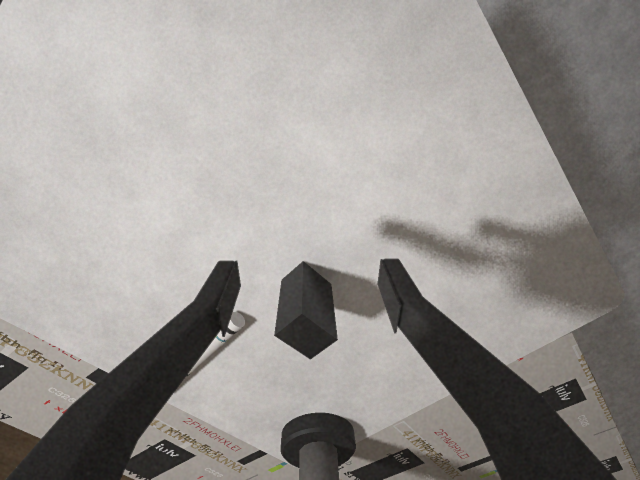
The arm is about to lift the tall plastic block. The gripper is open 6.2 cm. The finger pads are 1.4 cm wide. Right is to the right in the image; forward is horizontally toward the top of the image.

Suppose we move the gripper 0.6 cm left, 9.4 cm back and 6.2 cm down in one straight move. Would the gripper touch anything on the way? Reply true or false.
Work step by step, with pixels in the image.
Path of the gripper's tip: (309, 272) to (303, 327)
Height above the table: 10.1 cm to 3.9 cm
Nothing is in the way.
Answer: false

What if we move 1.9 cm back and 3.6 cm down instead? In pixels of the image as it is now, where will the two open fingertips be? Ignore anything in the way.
(256, 263) and (362, 262)

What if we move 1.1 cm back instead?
(242, 293) and (376, 291)
